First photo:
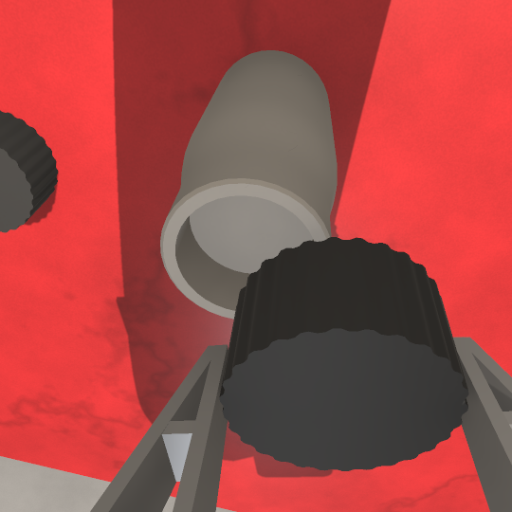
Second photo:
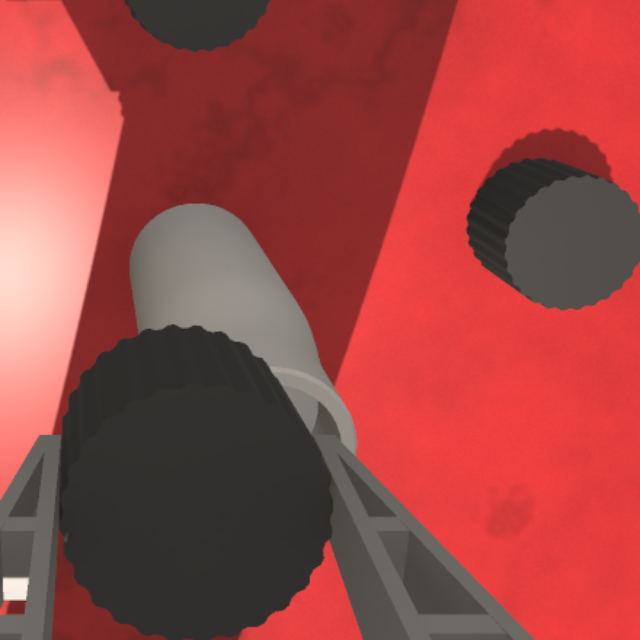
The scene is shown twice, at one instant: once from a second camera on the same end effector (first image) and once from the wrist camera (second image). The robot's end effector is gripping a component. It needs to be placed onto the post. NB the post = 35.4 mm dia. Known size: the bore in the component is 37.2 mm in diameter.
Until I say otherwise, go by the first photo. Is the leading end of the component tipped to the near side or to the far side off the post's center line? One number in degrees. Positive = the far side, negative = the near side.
-4
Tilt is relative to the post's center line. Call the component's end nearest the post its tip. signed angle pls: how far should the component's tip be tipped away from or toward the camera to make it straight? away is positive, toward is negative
+4°
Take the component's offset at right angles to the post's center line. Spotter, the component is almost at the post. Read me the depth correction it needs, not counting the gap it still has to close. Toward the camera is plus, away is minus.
+8.2 mm
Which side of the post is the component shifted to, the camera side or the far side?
The far side, 8.2 mm.
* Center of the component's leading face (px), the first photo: (337, 319)
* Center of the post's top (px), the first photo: (246, 259)
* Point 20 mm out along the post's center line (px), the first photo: (234, 326)
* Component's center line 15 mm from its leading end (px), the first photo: (340, 380)
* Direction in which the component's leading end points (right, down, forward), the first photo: [0.04, -0.65, 0.76]
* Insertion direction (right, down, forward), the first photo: [0.02, -0.60, 0.80]
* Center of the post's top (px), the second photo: (266, 453)
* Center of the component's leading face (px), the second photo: (176, 435)
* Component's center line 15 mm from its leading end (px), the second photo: (190, 488)
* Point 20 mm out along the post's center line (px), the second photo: (296, 532)
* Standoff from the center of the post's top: 8.1 mm
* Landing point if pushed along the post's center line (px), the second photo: (171, 409)
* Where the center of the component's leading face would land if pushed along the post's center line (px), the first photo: (335, 293)
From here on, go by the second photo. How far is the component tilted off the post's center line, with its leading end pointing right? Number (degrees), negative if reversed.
-2
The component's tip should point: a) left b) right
b
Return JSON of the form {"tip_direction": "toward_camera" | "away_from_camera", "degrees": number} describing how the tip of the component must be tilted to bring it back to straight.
{"tip_direction": "toward_camera", "degrees": 3}
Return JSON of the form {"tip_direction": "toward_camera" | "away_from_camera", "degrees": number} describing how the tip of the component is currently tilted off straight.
{"tip_direction": "away_from_camera", "degrees": 3}
